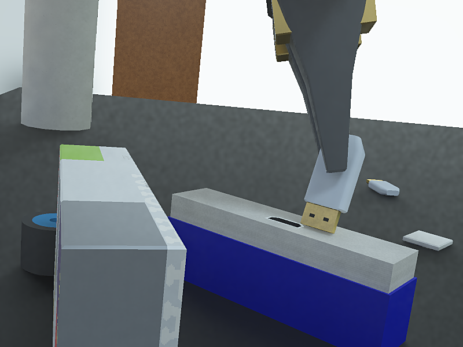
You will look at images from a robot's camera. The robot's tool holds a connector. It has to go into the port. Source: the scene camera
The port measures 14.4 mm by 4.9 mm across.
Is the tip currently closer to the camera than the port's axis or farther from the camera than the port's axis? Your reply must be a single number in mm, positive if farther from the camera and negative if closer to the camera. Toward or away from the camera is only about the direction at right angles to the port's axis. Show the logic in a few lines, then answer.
Tip at (317, 228), port at (285, 221)
Gap along the axis ≈ 0.9 mm
Pushed straight in, it lands at (317, 231)
Its miss has a component of 4.4 px closer to the camera
Scale that way ≈ 0.69 px/mm
Offset = 4.4 / 0.69 = 6.4 mm
Answer: -6.4
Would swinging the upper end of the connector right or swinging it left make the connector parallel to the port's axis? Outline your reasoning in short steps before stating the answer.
Tip at (317, 228)
20 mm back along its center line: (333, 180)
If it were straight, that would be at (325, 179)
The difference has a component of 9.0 px right
At about 2.6 px/mm, that's 9.0 / 2.6 = 3.5 mm
Its upper end leans asin(3.5 / 20) = 10° that way, so its tip points left
Answer: left
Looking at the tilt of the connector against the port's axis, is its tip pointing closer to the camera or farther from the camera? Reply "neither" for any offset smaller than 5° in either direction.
closer
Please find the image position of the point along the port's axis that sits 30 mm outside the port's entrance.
(295, 149)
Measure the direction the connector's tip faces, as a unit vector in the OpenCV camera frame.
[-0.32, 0.95, -0.08]
